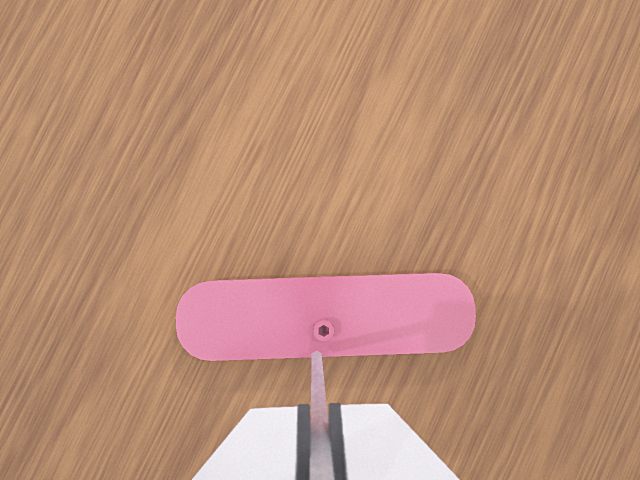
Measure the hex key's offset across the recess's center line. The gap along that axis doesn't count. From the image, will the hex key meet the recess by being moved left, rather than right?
No
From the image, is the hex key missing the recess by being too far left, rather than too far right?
Yes
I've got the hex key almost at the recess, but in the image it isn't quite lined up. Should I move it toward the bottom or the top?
top
